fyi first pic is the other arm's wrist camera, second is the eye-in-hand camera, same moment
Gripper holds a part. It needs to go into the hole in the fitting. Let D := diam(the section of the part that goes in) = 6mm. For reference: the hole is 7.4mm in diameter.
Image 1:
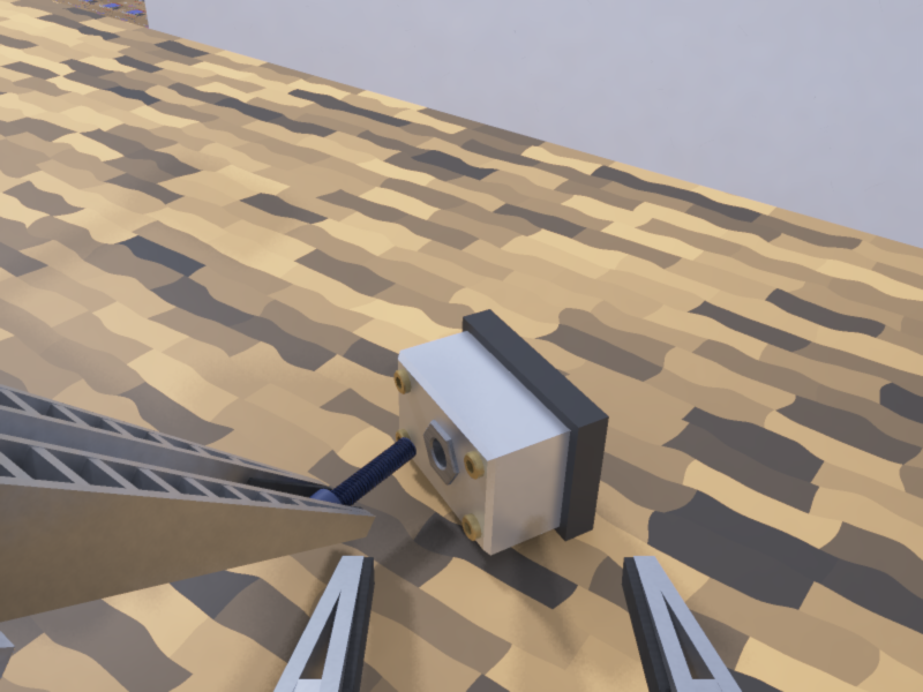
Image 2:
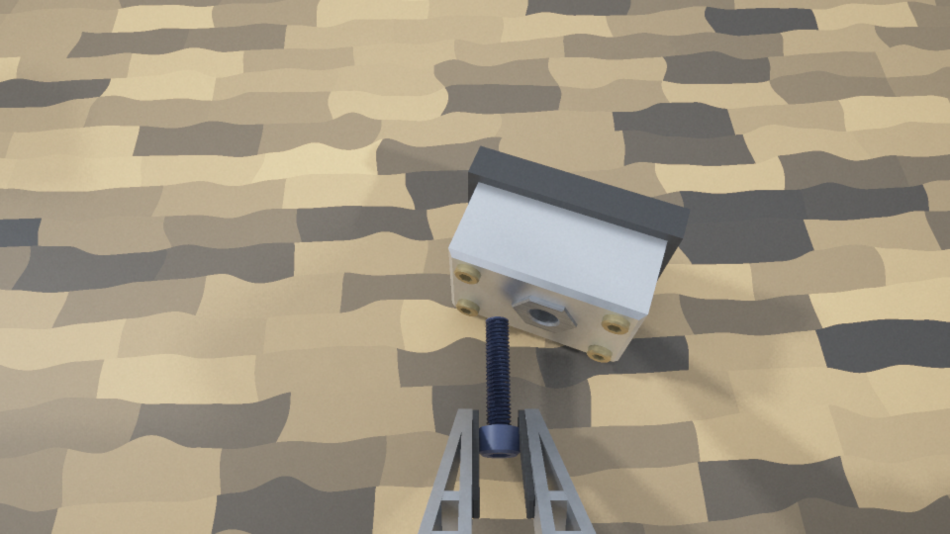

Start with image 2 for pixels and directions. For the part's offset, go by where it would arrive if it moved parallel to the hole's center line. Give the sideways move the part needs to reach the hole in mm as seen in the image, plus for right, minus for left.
+10.3 mm

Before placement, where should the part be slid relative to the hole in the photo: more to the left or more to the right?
It should be slid more to the right.

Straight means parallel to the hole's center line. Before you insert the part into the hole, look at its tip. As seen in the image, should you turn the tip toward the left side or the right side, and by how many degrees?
The right side, 21 degrees

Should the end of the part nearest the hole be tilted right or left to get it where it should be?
right

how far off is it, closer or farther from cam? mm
farther, 5.5 mm
